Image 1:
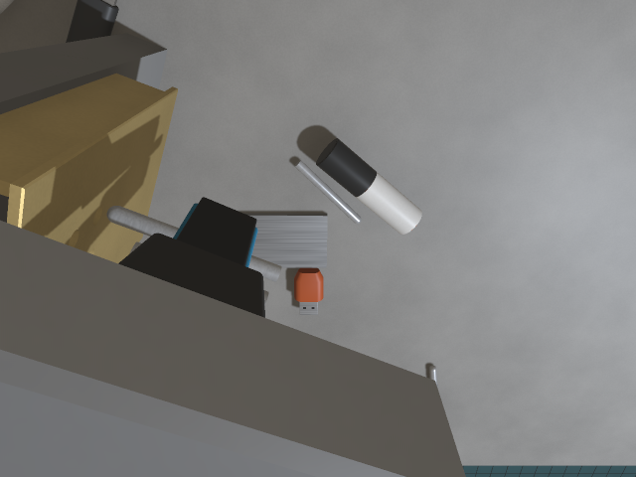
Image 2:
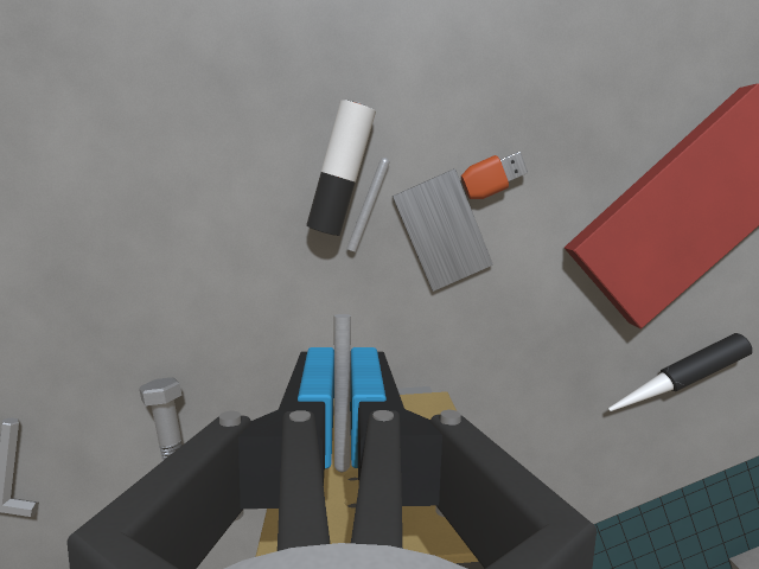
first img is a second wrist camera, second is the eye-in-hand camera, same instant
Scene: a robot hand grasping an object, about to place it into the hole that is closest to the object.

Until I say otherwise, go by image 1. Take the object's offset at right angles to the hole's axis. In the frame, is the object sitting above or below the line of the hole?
Above

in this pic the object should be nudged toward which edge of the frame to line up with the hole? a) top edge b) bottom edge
b

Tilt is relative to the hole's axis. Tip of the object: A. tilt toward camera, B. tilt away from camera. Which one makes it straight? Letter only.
B

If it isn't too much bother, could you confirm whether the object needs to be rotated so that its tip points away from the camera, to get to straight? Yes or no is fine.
Yes

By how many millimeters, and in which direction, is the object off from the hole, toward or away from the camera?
3 mm toward the camera

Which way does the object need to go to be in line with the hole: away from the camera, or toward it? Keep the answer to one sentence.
It needs to go away from the camera.

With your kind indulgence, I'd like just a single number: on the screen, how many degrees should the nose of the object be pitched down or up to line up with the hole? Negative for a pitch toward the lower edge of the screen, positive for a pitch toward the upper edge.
-2°
